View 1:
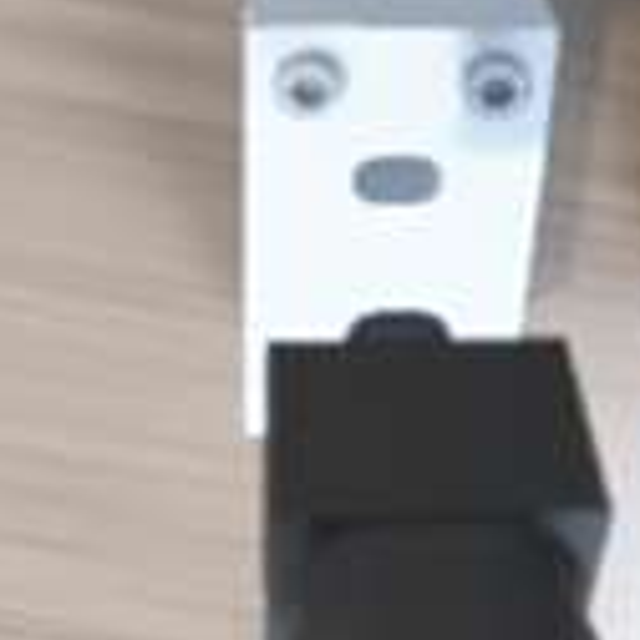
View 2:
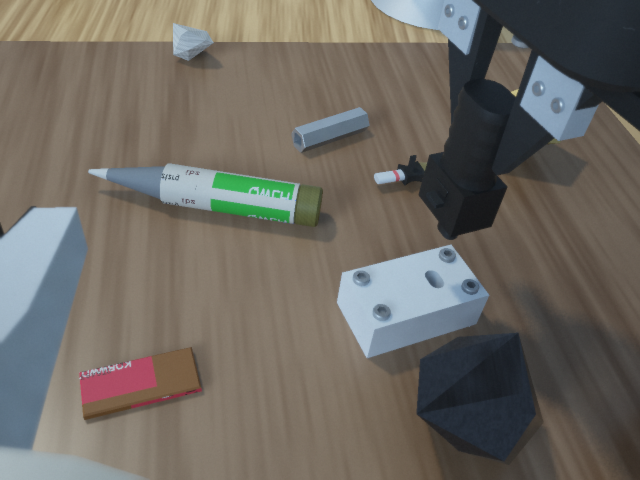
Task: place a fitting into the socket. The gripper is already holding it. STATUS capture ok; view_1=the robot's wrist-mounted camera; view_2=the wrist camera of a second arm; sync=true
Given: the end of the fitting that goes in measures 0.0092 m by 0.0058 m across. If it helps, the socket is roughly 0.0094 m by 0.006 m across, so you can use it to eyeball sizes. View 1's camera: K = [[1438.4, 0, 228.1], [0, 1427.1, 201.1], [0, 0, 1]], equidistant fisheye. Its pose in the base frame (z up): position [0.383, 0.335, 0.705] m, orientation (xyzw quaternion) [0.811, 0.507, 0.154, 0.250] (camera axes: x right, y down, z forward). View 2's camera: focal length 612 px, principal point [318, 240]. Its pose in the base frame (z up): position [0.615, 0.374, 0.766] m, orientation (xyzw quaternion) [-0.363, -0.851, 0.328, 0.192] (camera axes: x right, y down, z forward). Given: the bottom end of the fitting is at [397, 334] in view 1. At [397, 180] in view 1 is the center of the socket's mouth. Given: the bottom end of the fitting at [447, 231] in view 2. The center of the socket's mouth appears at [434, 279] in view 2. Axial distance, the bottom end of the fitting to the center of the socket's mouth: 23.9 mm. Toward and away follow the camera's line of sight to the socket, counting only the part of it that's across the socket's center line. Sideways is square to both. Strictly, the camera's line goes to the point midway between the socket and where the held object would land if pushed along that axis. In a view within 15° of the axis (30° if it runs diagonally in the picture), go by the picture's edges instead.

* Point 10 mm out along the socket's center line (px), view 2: [440, 262]
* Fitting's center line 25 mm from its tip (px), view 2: [464, 179]
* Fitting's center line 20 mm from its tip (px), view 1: [420, 508]
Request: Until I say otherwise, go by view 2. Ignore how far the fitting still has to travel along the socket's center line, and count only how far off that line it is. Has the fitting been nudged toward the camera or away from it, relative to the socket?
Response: Away from it
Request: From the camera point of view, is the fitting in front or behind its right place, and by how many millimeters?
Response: Behind, 2.0 mm
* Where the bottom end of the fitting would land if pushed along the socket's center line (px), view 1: [374, 176]
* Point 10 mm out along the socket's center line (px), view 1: [408, 240]
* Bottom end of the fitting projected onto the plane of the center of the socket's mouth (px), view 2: [432, 274]
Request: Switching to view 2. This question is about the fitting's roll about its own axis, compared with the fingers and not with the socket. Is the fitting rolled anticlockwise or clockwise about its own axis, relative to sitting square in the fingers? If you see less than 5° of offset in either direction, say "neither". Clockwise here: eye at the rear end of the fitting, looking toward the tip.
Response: neither
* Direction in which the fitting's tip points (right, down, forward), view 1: [0.00, -0.56, 0.83]
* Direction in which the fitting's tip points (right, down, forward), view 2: [-0.09, 0.70, 0.71]
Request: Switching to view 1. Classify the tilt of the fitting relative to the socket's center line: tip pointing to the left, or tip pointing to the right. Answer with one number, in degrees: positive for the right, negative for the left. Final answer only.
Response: 0
